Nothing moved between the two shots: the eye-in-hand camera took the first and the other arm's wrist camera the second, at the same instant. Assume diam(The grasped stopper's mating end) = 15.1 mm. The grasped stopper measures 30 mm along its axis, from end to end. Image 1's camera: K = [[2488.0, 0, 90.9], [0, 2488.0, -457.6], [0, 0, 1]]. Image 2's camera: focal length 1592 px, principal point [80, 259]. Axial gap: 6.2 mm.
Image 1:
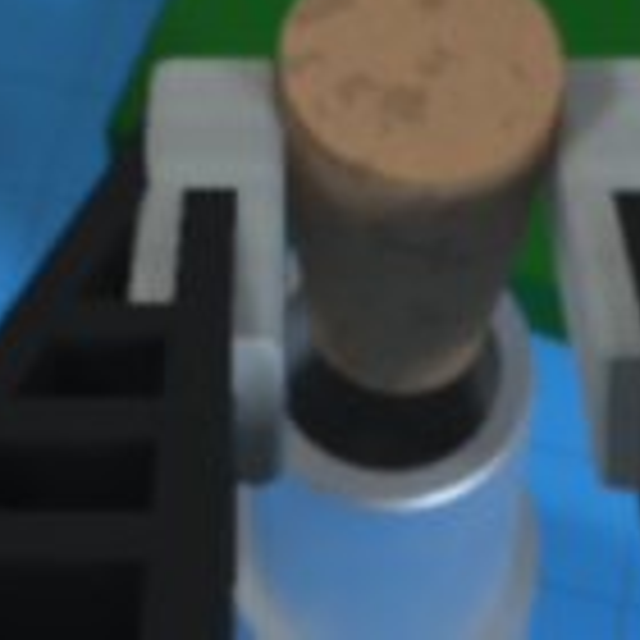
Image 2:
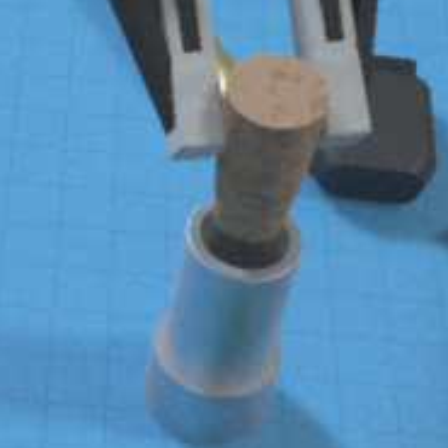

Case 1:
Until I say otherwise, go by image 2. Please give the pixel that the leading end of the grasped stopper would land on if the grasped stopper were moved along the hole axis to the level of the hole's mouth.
[242, 238]
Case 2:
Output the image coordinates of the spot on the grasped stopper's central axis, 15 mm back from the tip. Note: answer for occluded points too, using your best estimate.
[262, 154]
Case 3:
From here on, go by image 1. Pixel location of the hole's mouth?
[385, 359]
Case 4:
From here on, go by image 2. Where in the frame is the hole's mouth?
[245, 235]
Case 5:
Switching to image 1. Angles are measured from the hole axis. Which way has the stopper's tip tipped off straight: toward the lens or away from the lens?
Toward the lens, by 2.2°.
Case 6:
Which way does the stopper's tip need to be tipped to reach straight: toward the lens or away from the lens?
Away from the lens, by 2.2°.
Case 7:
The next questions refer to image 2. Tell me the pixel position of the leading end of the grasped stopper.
[248, 214]
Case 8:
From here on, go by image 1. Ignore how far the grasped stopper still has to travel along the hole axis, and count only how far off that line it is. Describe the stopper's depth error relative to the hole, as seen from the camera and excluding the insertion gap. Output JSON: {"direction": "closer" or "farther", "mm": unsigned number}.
{"direction": "farther", "mm": 1}
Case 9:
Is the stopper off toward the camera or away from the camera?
away from the camera
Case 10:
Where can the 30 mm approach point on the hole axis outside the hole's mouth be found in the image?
[392, 134]
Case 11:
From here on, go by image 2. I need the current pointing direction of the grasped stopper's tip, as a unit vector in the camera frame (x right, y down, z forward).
[-0.07, 0.62, 0.78]
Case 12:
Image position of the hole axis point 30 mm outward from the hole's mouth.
[277, 107]
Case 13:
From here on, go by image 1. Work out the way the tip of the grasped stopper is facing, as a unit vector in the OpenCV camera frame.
[0.04, 0.70, 0.71]
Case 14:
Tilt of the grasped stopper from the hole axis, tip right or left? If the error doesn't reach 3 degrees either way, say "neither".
neither
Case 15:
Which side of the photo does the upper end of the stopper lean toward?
The right.
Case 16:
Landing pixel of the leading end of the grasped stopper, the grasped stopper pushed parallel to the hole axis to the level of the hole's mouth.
[394, 348]
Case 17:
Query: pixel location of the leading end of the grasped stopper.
[395, 307]
